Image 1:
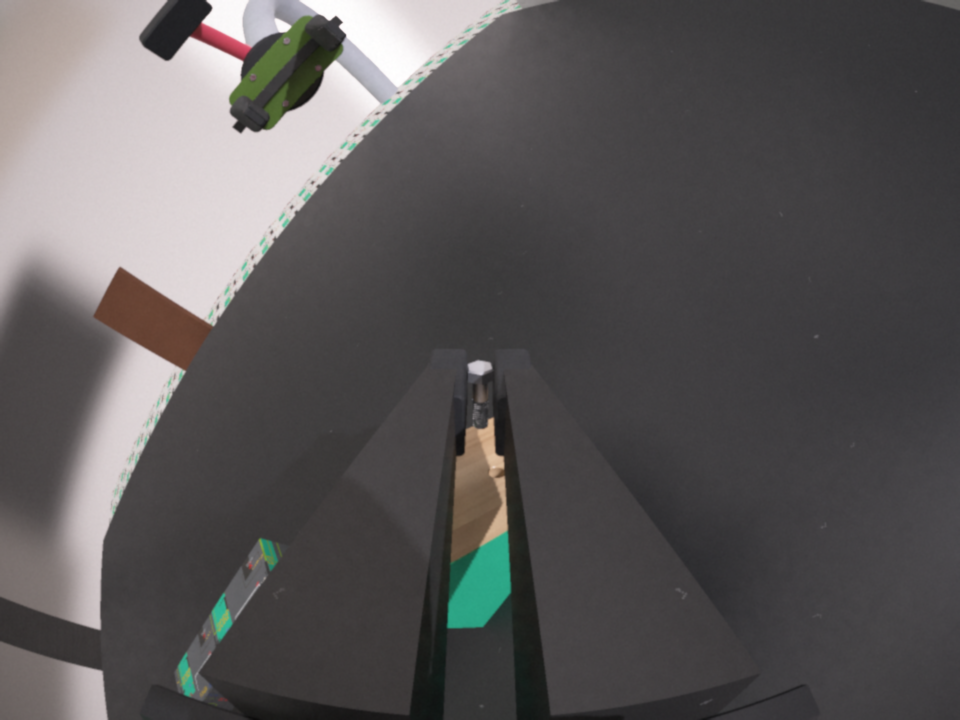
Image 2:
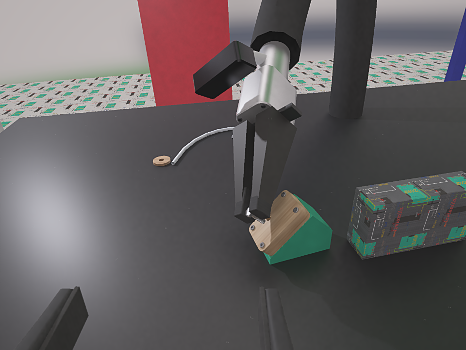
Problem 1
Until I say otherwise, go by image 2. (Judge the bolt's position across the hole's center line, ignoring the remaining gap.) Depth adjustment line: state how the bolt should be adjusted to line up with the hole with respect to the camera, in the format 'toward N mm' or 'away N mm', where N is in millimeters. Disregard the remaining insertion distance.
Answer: away 9.9 mm
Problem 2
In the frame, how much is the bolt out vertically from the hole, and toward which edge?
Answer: 5.3 mm, toward the bottom edge
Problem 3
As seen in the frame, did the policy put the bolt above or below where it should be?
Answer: Below
